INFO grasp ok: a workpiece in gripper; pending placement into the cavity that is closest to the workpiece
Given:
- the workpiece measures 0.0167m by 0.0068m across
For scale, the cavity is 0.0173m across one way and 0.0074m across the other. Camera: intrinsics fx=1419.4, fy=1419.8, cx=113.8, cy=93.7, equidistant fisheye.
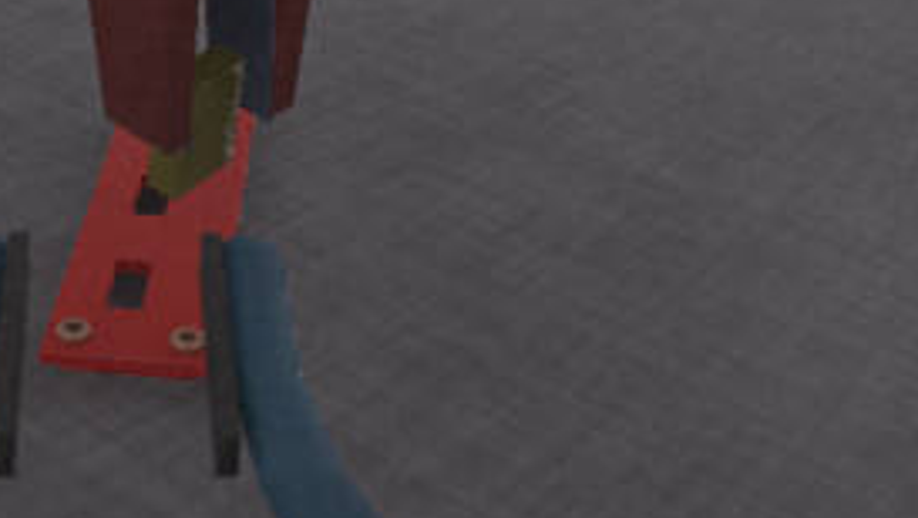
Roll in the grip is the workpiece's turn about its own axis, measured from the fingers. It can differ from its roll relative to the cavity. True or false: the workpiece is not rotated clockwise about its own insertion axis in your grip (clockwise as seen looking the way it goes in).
True

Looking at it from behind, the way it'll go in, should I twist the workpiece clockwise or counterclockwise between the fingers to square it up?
clockwise

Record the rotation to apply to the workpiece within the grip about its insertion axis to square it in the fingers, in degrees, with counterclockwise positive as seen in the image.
-13°

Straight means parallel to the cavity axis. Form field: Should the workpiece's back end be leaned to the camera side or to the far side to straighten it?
The back end should be leaned 11° to the far side.

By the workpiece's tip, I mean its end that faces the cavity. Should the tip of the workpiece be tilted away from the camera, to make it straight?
No

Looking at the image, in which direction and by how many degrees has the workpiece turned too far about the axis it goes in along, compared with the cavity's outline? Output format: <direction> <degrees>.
clockwise 33

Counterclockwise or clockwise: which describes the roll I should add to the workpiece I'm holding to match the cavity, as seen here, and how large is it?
Counterclockwise, 33°.

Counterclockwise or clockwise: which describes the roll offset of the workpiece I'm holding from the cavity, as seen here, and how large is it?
Clockwise, 33°.

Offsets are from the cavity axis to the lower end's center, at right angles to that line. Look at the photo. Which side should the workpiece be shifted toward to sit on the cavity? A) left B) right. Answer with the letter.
A

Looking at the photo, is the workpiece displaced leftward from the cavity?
No

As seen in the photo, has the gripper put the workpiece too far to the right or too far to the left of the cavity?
It has put it too far to the right.

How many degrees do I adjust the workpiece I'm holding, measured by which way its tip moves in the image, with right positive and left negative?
4°

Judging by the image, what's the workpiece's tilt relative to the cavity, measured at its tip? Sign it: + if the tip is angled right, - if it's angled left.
-4°
